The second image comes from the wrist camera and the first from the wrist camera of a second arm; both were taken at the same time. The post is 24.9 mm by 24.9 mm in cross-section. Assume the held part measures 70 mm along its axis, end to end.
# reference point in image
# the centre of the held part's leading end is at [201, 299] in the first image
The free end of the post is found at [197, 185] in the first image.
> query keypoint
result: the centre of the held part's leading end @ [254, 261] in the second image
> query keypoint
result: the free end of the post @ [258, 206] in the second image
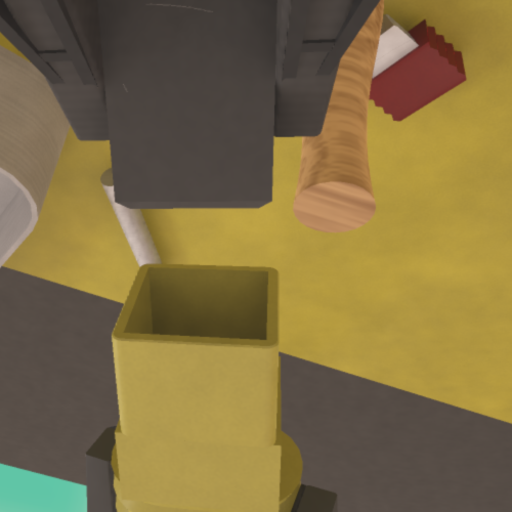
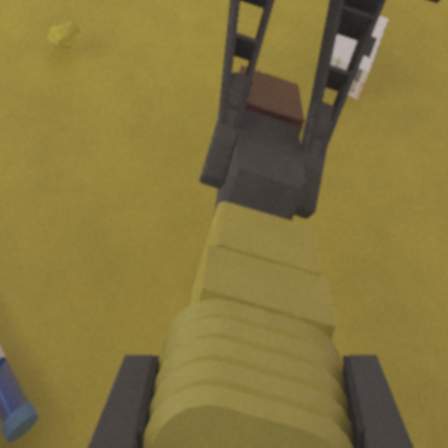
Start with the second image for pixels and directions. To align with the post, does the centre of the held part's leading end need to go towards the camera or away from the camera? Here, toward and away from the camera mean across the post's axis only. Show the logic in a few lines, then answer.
The second image: leading end at [254, 261], post at [258, 206]
The first image: leading end at [201, 299], post at [197, 185]
Let g be the gap along the axis, d the offset away from the second image's camera, and s the offset to the right in the second image
s ≈ -1.3 mm
In the second image it looks 14.8 mm out along the axis: 0.46 g + 0.89 d + 0.01 s = 14.8
In the first image it looks 22.6 mm out along the axis: 0.94 g - 0.32 d + 0.13 s = 22.6
Solving: g = 25.4 mm, d = 3.5 mm
=> towards
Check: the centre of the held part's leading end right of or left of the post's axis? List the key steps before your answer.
Leading end at [254, 261], post at [258, 206]
Gap along the axis ≈ 25.4 mm
Pushed straight on, it lands at [255, 216]
Its miss has a component of 3.8 px left
Scale that way ≈ 2.98 px/mm
Offset = 3.8 / 2.98 = 1.3 mm
=> left
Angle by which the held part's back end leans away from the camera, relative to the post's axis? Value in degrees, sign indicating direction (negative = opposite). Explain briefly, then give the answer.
If it were straight, the held part would be seen about 31° from end-on
It's seen about 31° from end-on
Its back end leans 31 - 31 = 0°
=> 0
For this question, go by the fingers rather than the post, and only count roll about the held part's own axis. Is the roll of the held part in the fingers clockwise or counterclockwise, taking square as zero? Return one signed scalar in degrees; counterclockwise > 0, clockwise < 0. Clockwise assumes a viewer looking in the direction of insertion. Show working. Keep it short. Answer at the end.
Across its leading end, its midline runs from [204, 247] to [303, 275]
Square in the fingers, that would run from [202, 260] to [305, 261]
So it's rolled about 16° clockwise
=> -16
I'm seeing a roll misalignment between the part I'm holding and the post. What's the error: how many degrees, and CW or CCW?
3° CCW
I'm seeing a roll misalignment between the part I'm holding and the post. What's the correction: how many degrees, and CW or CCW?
3° CW
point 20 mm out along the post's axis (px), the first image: [200, 284]
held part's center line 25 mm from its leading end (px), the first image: [203, 400]
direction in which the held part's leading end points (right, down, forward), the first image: [-0.06, -0.90, -0.42]
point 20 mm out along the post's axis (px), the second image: [258, 240]
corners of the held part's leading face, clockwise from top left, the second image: [219, 199], [317, 227], [288, 323], [190, 294]
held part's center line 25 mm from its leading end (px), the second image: [252, 318]
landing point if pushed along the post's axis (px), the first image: [197, 178]
